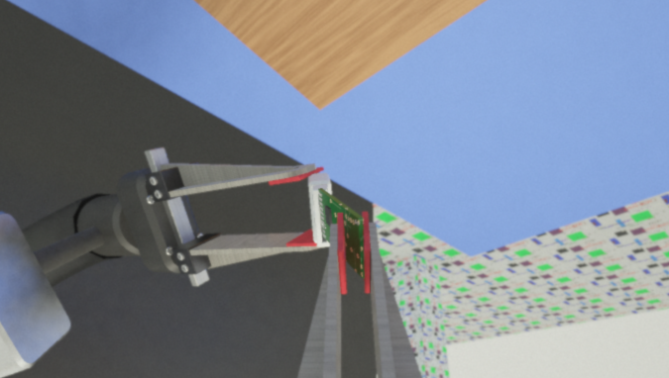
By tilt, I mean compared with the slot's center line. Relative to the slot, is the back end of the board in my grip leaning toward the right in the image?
Yes
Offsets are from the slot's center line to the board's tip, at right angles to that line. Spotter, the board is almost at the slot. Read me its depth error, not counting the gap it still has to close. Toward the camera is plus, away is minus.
+3.2 mm
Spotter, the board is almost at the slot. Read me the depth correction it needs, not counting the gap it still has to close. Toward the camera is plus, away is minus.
-3.2 mm
